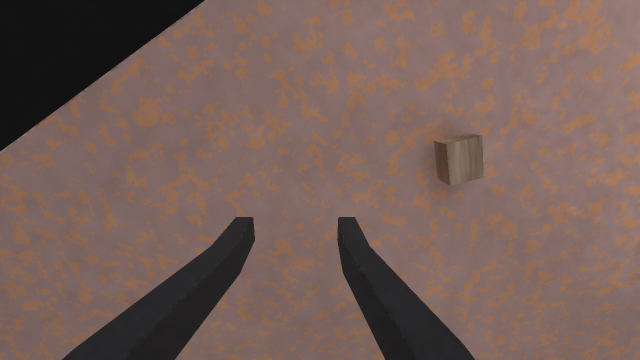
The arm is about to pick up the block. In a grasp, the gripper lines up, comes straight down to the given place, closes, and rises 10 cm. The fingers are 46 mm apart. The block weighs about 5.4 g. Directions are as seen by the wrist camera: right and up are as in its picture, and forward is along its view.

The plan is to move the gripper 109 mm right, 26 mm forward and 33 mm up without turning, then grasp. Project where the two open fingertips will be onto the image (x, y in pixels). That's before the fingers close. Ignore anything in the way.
(429, 171) and (497, 171)

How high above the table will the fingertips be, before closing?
7 mm

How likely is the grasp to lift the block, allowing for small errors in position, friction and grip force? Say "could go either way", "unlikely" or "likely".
likely
